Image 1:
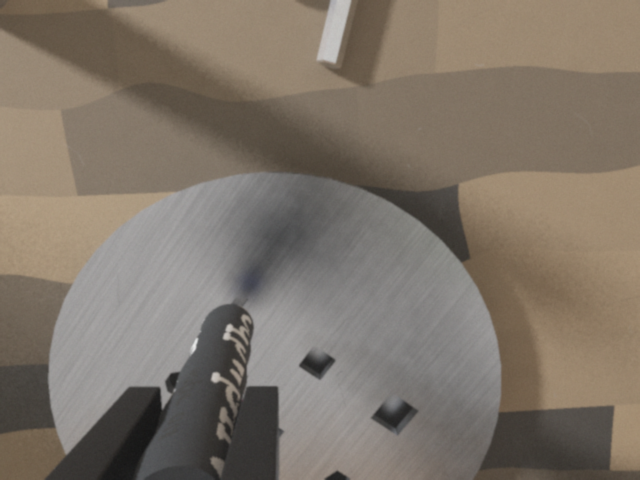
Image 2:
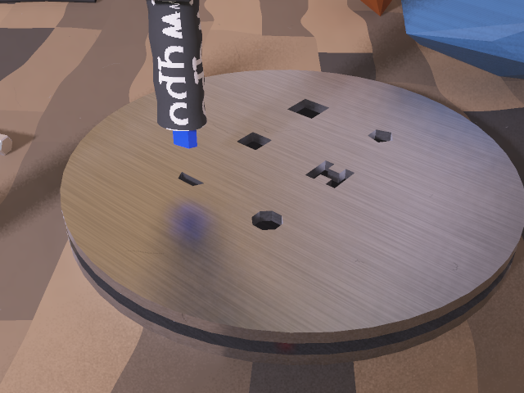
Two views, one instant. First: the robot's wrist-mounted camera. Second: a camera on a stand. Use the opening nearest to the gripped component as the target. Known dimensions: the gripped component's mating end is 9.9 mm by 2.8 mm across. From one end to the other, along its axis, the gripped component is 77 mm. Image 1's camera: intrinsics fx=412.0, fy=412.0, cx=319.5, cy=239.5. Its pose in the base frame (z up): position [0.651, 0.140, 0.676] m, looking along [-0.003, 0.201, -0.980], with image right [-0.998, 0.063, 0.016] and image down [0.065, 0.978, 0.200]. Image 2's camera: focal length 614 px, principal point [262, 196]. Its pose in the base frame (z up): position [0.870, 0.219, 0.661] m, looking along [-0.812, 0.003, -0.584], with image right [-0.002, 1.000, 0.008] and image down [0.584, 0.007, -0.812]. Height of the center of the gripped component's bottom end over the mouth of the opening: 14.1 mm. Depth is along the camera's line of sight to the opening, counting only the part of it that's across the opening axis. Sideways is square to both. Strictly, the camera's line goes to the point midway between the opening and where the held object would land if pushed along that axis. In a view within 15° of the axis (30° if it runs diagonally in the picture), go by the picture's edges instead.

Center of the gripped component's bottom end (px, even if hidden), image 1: [230, 320]
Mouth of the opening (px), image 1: [234, 308]
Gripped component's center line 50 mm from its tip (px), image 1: [204, 408]
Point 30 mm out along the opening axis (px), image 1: [215, 345]
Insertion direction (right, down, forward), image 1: [-0.02, -0.20, 0.98]
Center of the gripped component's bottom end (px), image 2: [183, 145]
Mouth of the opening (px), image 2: [189, 179]
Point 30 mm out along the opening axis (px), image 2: [183, 106]
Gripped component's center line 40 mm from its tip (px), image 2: [175, 33]
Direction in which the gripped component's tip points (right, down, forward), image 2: [0.01, 0.86, 0.51]
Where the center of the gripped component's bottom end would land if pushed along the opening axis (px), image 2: [186, 177]
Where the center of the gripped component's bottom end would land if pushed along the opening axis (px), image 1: [237, 305]
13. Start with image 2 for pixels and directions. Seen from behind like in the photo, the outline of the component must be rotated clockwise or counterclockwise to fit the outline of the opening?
clockwise
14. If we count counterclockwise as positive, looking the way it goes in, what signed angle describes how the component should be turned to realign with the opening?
-7°
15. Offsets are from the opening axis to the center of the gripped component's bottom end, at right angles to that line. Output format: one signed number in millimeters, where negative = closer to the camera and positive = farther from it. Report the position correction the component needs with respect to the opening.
-1.5
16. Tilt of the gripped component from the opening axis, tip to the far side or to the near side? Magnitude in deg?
Near side, 5°
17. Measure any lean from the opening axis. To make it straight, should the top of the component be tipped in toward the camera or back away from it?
It should be tipped 5 degrees in toward the camera.
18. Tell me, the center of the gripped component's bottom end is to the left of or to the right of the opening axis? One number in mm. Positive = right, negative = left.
-0.9
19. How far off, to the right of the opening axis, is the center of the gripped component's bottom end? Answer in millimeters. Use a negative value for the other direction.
-0.9
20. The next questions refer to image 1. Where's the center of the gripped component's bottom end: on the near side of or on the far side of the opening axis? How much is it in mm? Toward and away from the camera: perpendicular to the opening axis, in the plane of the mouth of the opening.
Near side, 1.7 mm
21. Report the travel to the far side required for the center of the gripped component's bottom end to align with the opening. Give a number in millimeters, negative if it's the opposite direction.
+1.7
